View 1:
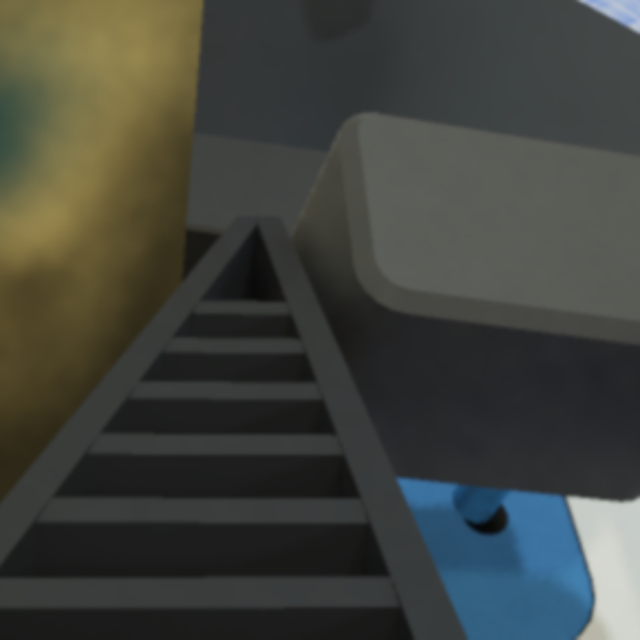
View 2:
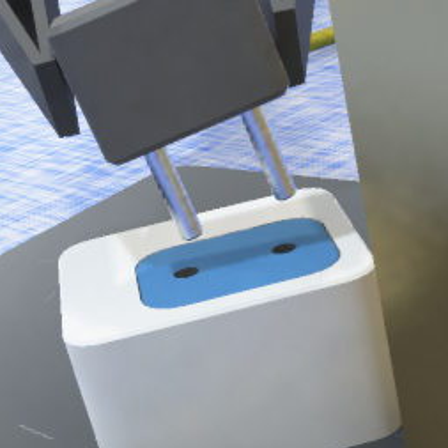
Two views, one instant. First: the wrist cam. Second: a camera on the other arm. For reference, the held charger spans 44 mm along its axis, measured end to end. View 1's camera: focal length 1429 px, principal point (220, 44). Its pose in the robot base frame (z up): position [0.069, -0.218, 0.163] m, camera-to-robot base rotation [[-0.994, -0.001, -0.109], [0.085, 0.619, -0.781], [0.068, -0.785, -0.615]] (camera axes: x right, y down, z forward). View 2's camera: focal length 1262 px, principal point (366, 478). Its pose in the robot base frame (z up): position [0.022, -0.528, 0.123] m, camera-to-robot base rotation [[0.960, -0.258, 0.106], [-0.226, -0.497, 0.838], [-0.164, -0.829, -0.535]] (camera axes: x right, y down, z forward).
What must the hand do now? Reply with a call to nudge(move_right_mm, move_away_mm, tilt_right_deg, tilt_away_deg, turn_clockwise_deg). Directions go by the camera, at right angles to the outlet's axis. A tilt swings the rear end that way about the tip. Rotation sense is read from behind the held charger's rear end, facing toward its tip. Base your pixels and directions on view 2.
nudge(-2.8, -2.3, 11, -5, -2)
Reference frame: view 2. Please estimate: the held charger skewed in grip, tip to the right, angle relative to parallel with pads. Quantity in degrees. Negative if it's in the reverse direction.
10
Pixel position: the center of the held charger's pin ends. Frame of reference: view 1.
(381, 495)
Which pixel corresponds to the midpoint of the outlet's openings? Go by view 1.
(396, 518)
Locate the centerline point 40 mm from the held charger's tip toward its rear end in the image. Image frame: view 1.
(542, 249)
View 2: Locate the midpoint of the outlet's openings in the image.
(235, 260)
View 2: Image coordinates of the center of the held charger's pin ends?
(240, 216)
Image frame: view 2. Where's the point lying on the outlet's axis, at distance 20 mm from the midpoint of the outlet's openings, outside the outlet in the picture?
(211, 158)
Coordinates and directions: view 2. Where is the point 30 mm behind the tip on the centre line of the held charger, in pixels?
(172, 62)
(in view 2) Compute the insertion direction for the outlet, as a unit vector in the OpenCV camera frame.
[0.16, 0.83, 0.54]
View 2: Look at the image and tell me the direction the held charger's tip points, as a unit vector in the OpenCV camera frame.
[0.35, 0.82, 0.46]
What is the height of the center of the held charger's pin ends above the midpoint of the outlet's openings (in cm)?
0.73 cm
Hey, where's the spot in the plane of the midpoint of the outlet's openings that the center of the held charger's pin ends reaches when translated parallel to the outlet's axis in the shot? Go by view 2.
(248, 253)
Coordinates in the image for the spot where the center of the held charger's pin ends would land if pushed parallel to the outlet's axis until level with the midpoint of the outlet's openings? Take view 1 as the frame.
(372, 537)
